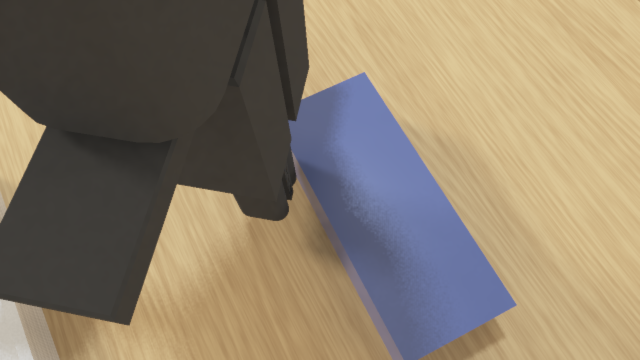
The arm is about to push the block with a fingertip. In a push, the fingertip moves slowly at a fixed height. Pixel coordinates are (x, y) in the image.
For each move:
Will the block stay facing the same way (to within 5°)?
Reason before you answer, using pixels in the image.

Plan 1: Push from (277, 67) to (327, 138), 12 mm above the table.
Center of mass: (380, 212)
The line of the push goes through the center of mass.
That leaves almost no lever to turn it.
Answer: Yes.
